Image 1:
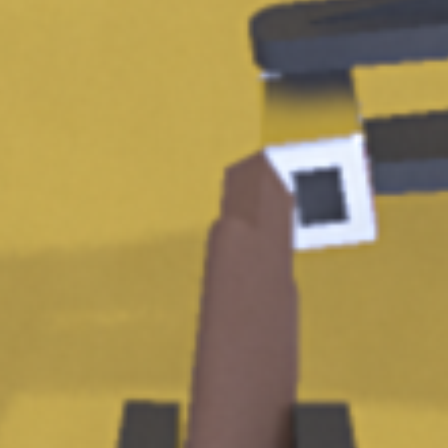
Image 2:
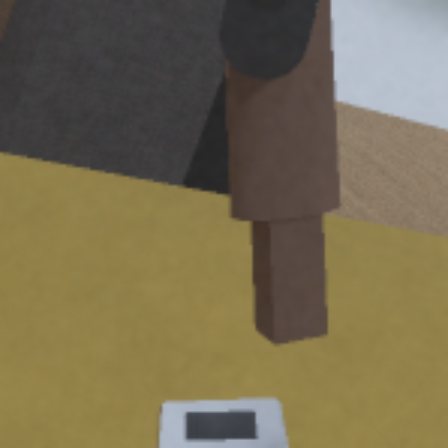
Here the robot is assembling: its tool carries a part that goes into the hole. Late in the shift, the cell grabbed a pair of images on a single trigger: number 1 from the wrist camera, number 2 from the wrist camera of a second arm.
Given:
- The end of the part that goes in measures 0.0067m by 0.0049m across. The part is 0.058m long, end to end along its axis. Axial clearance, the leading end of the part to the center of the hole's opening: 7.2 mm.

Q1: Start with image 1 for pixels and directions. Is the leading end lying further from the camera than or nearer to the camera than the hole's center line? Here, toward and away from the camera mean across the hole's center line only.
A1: Nearer

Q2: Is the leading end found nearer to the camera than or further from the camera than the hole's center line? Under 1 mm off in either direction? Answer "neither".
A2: Nearer

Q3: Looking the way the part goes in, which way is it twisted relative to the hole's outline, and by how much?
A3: Counterclockwise, 22°

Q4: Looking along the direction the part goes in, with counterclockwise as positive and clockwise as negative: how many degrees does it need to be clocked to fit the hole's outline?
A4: -22°

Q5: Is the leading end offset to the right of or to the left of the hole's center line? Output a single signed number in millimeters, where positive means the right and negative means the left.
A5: -6.5
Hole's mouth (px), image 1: (320,196)
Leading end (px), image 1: (260,180)
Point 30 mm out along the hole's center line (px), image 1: (338,413)
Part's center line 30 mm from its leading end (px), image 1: (244,411)
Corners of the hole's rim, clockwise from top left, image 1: (289,170), (340,164), (350,222), (299,228)
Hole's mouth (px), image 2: (220,425)
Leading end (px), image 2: (291,333)
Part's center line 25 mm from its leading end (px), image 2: (282,111)
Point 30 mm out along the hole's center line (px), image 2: (209,146)
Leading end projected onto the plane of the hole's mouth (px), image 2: (293,397)
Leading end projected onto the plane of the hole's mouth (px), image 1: (259,139)

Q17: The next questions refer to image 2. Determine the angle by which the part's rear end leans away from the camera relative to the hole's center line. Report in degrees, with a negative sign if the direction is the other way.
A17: 3

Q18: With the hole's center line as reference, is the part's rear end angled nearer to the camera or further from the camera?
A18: Further

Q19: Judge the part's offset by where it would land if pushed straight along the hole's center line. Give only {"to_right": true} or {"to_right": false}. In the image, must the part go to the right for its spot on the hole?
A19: {"to_right": false}

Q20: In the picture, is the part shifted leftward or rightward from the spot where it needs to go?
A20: It's shifted rightward.
